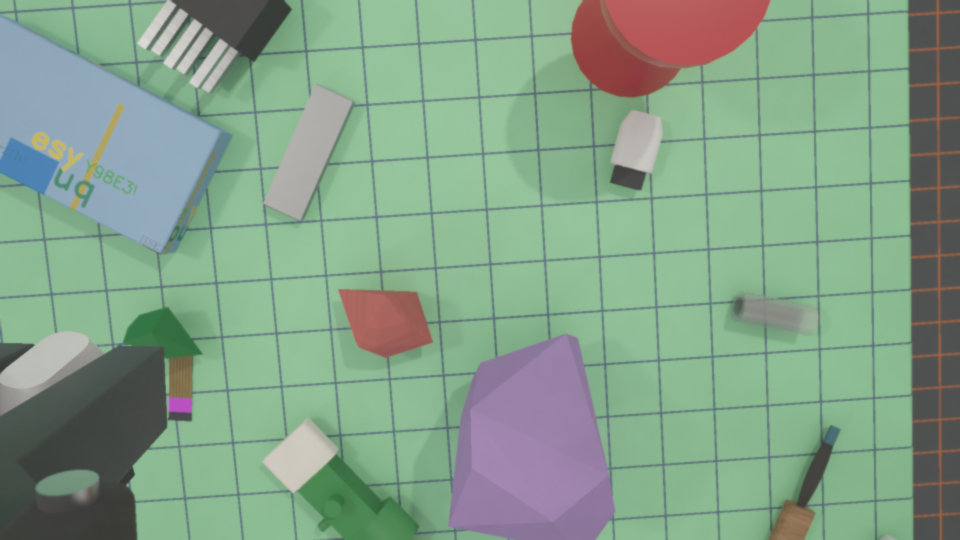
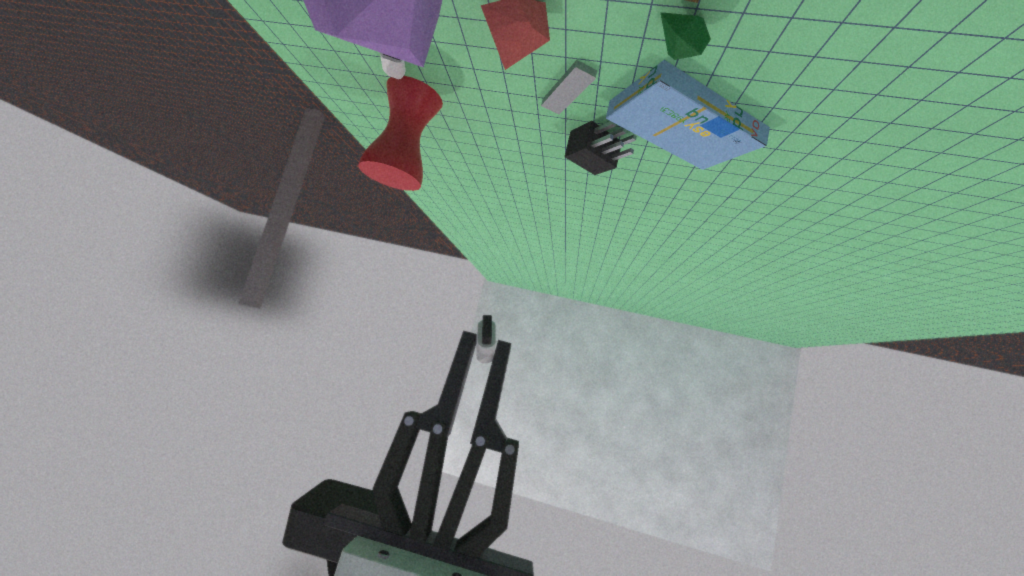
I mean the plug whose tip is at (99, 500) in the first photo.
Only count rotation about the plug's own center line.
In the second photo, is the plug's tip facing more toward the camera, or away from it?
toward
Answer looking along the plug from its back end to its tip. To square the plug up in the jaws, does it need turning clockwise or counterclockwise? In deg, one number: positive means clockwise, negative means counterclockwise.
-16.0
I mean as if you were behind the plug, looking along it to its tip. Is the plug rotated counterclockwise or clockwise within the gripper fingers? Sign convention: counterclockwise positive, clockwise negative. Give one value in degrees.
-16.0
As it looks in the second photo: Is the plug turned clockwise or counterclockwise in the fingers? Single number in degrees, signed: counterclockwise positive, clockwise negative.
16.0
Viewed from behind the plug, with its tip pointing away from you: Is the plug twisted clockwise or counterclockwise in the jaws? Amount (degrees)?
clockwise, 16.0°
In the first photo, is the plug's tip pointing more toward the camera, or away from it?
away
